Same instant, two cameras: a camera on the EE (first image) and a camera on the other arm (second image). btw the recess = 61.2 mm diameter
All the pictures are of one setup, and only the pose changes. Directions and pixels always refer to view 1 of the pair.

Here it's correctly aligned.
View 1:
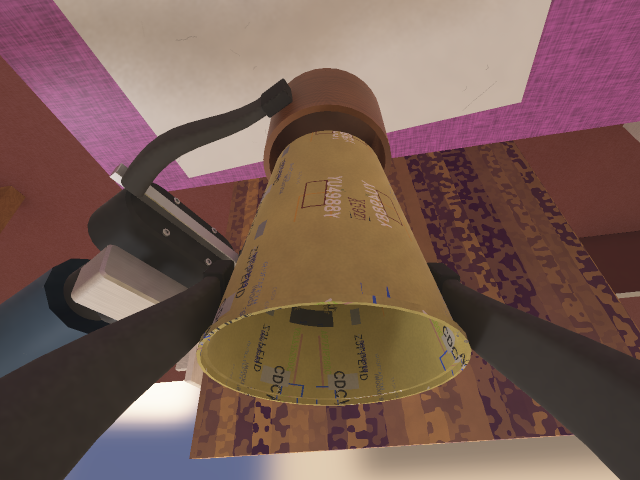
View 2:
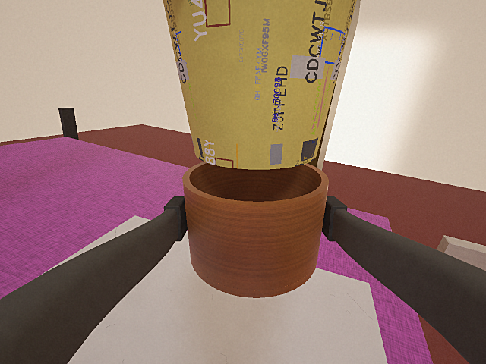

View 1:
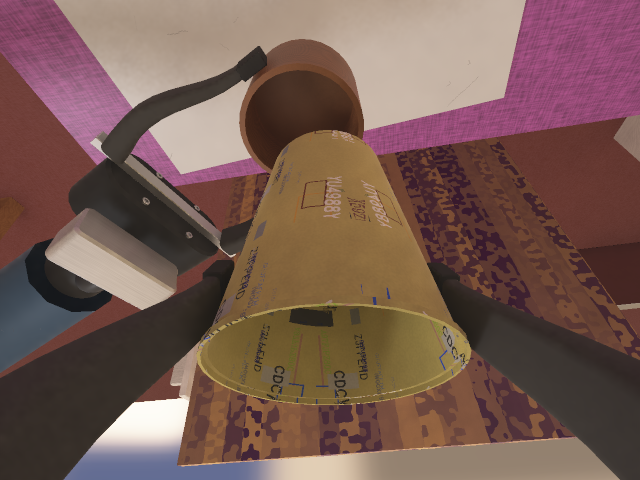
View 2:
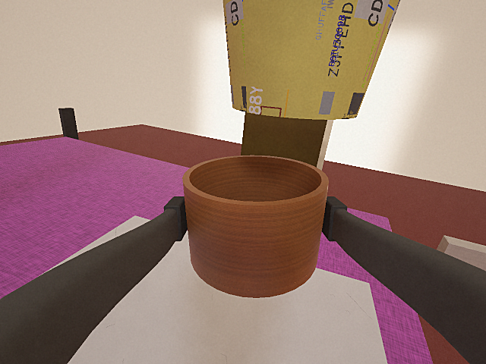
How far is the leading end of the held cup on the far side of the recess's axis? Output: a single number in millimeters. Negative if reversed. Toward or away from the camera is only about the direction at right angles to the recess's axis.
11.0
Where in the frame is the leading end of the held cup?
(326, 179)

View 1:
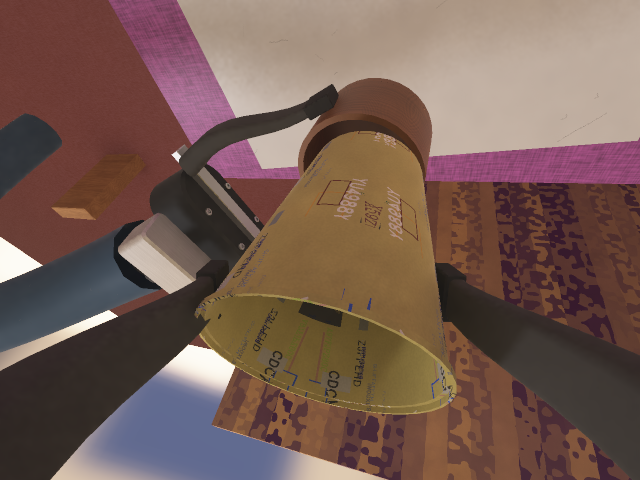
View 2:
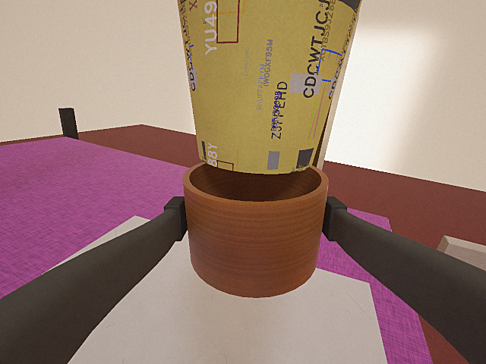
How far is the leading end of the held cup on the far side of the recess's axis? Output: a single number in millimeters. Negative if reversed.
-3.9
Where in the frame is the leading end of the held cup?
(365, 181)

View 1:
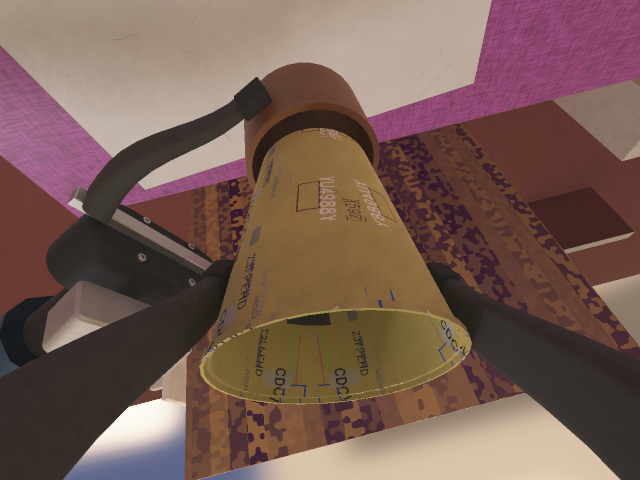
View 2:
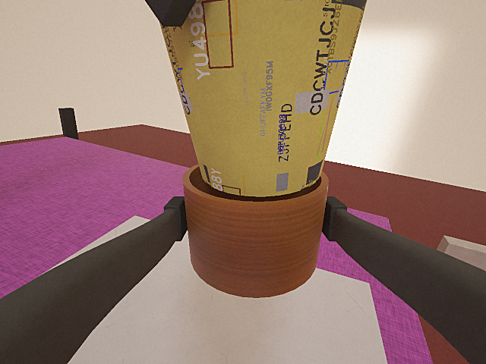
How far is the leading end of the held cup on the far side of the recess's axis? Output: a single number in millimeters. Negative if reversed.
2.8
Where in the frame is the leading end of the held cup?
(315, 177)
